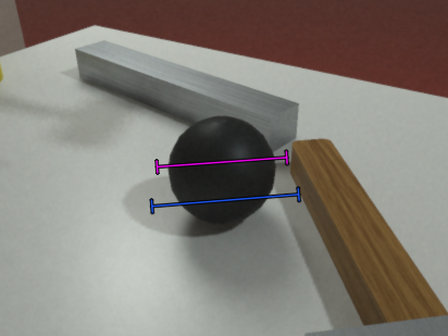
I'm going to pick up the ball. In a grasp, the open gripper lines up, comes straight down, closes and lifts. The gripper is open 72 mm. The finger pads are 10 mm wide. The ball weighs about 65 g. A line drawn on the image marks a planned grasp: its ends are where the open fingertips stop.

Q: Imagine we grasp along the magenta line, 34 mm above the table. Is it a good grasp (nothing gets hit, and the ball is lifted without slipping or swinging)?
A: Yes
